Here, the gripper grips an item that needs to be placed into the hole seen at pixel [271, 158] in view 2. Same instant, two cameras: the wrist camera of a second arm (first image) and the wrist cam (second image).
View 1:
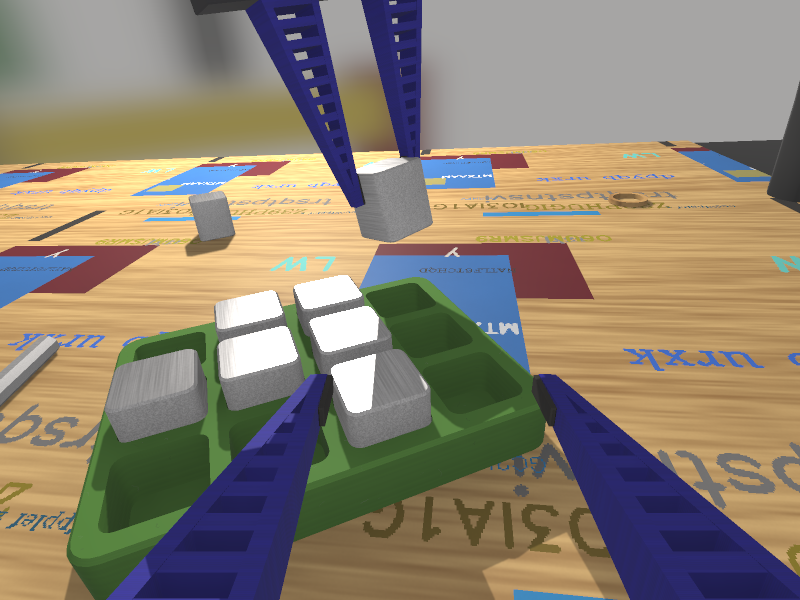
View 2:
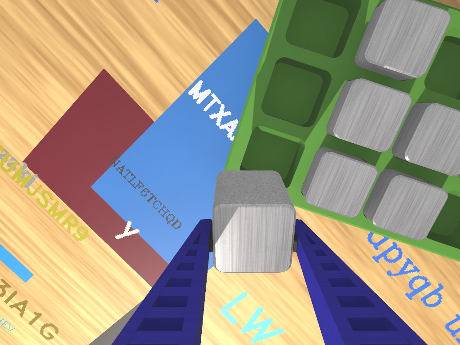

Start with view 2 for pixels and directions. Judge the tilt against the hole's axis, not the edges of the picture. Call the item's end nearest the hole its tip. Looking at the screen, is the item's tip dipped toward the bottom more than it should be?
No
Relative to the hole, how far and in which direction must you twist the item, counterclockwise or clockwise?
Twist it 17.6° clockwise.
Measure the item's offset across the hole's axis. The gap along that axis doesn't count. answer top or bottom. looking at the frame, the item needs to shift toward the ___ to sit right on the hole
top
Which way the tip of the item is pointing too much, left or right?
It points too much to the left.
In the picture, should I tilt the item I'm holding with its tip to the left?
No
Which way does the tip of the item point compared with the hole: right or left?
Left
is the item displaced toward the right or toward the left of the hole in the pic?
toward the left
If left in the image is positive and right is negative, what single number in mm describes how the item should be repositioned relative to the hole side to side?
-11.8 mm
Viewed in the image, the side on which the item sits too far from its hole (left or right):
Left
